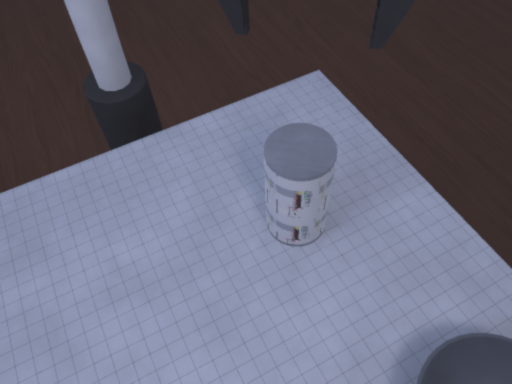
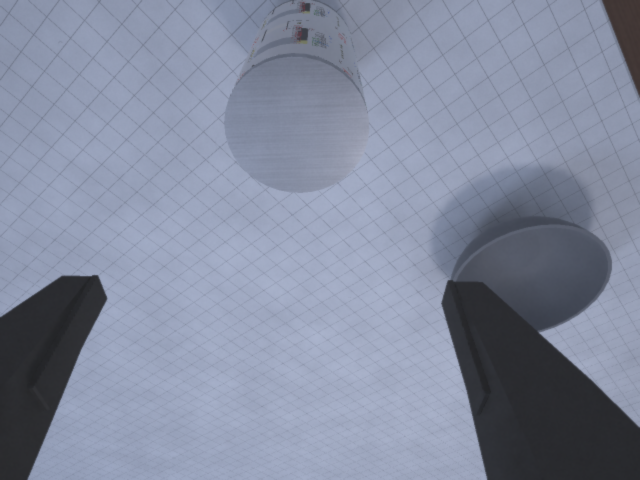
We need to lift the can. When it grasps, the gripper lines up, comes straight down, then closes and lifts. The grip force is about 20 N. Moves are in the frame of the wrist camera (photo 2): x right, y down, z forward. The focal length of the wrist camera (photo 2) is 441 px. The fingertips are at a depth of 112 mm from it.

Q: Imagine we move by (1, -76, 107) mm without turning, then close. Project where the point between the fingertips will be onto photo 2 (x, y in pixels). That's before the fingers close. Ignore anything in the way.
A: (298, 111)

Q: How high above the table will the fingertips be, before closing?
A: 100 mm

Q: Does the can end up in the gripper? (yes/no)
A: yes
